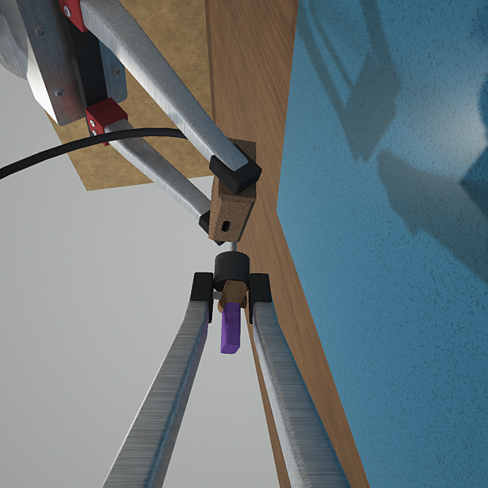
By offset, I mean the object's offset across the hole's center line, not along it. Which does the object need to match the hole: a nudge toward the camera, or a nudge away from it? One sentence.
It needs a nudge toward the camera.
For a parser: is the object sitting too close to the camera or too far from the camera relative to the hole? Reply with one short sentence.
It is too far from the camera.
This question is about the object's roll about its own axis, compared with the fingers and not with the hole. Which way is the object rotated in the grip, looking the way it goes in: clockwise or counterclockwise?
clockwise
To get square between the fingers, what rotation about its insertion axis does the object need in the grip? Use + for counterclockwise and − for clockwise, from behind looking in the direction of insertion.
10°
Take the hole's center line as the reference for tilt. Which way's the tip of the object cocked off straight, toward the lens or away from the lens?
Away
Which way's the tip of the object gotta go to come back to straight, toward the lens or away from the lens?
Toward
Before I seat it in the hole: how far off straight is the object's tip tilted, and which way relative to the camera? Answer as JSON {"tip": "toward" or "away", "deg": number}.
{"tip": "away", "deg": 3}
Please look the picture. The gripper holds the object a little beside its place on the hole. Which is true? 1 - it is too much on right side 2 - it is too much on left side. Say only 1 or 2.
1
